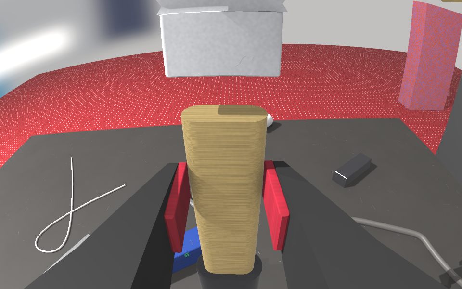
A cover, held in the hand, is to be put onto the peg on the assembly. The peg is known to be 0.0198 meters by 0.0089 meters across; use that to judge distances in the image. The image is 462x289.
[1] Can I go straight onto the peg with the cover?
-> Not yet. Move the cover 5.0 mm towards the camera. Then slide it straight on.
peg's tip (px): (223, 112)
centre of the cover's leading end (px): (223, 67)
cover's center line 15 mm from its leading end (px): (222, 2)
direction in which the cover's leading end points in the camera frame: [0.01, 0.84, 0.55]
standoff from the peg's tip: 9.1 mm
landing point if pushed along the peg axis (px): (224, 103)
